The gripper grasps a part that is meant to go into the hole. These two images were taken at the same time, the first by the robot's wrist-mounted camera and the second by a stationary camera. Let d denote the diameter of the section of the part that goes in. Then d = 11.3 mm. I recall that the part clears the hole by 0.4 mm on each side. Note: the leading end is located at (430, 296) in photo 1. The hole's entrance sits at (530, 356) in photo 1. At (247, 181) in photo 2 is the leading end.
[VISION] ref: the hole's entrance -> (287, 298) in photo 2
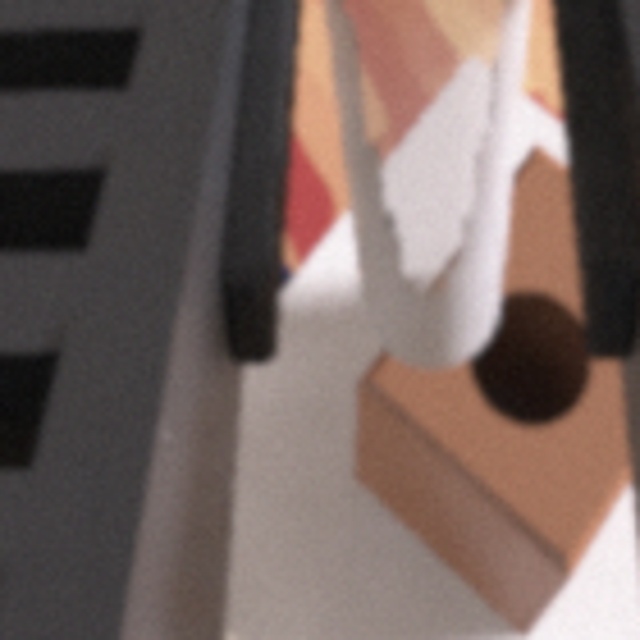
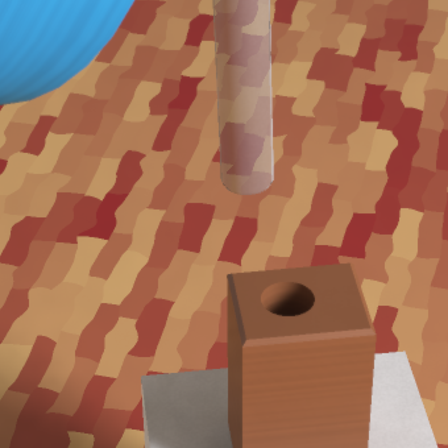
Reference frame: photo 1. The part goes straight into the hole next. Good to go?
Not yet. Tilt the part's upper end 3° to the right, pivoting on its leading end. Move the part 11 mm to the right and 2 mm toward the top of the picture. Then guide it straight in.
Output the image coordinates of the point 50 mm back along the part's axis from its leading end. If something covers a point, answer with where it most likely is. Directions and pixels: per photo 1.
(427, 57)
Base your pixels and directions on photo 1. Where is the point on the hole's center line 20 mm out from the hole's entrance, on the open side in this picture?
(550, 299)
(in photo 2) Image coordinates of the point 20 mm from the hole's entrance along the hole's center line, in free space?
(289, 227)
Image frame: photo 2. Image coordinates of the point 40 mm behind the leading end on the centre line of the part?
(241, 13)
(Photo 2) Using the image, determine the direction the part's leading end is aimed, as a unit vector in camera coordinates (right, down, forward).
[0.05, 0.81, 0.58]
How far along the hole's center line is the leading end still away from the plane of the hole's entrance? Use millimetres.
28 mm
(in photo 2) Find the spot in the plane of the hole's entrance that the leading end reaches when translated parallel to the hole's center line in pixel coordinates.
(247, 281)
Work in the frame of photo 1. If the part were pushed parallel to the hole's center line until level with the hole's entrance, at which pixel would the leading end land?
(418, 376)
